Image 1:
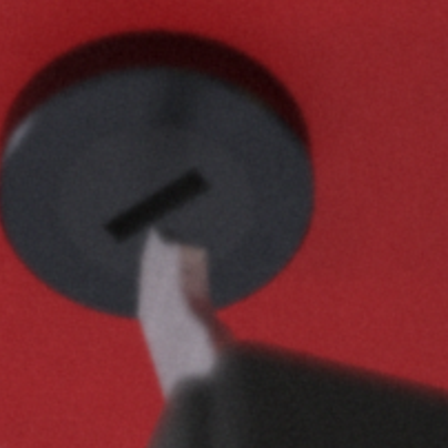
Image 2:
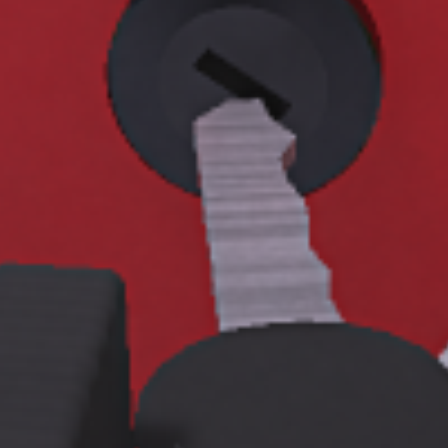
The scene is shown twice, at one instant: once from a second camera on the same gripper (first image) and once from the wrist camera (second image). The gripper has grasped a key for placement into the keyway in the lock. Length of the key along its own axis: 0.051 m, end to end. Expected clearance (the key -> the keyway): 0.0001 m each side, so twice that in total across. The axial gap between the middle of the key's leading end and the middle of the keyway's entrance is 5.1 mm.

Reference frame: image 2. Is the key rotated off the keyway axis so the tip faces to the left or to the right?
Left
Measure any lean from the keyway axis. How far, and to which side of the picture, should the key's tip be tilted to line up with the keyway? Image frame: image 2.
11.7° to the right
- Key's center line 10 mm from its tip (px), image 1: (188, 323)
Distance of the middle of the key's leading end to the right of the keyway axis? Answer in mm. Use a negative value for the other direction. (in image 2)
1
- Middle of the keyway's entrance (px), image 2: (242, 85)
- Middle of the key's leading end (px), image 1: (160, 244)
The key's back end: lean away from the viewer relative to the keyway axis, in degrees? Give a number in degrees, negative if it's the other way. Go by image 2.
5.3
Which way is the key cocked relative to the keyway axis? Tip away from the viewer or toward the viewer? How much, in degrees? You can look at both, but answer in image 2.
5.3° toward
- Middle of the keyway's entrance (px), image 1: (156, 206)
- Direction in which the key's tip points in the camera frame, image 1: [-0.22, -0.65, 0.73]
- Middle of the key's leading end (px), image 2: (244, 110)
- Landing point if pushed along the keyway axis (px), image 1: (159, 199)
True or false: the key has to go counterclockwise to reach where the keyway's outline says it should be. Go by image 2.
False.
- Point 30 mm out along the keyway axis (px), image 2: (201, 249)
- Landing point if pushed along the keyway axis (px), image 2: (250, 86)
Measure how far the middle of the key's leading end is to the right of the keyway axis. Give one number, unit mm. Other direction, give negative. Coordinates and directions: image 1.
0
